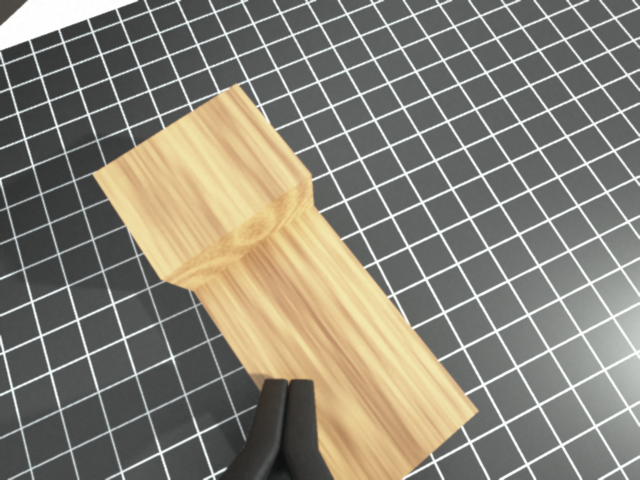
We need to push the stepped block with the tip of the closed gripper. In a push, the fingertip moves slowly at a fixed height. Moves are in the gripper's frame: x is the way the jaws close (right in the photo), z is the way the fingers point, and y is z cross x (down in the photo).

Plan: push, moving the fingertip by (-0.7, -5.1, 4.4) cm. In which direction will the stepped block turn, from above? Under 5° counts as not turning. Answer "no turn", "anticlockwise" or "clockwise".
no turn

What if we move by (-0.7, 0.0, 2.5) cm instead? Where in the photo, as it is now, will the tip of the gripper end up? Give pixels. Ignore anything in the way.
(276, 338)

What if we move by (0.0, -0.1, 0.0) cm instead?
(289, 392)

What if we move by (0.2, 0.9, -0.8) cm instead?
(293, 439)

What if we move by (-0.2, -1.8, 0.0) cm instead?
(279, 349)

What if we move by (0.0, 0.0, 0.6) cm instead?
(291, 379)
